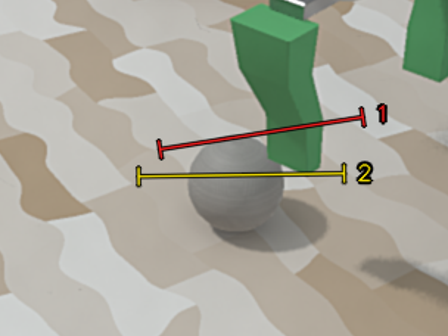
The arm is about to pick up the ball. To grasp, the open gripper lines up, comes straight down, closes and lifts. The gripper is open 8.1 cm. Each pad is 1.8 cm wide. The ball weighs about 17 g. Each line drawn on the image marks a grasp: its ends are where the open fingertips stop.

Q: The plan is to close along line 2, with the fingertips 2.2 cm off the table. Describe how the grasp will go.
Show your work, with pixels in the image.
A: Open fingertips: (138, 176) and (344, 173)
Way in: clear.
The fingers overlap it by 1.6 cm from their tips.
Width at the pads: 3.7 cm
Once gripped, the pads press on it about 10° from head-on.
Weight: about 17 g
Center of mass: (235, 183), 0.2 cm horizontally from the middle of where it's gripped
The pads can hold that.
Answer: It's held firmly, and lifts cleanly.
